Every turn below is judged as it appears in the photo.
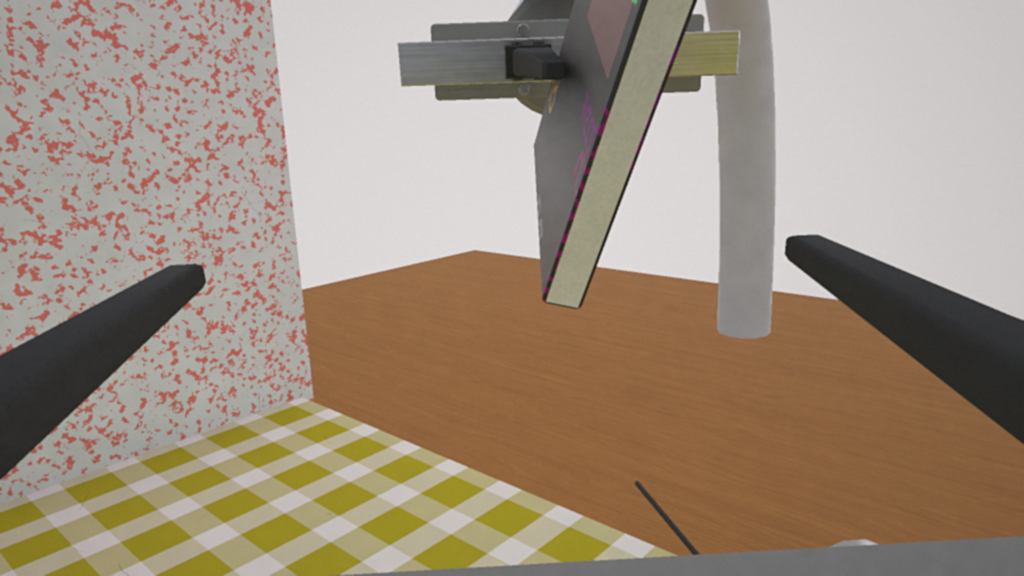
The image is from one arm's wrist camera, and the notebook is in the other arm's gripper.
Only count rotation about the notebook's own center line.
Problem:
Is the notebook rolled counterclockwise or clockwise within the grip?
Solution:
Clockwise
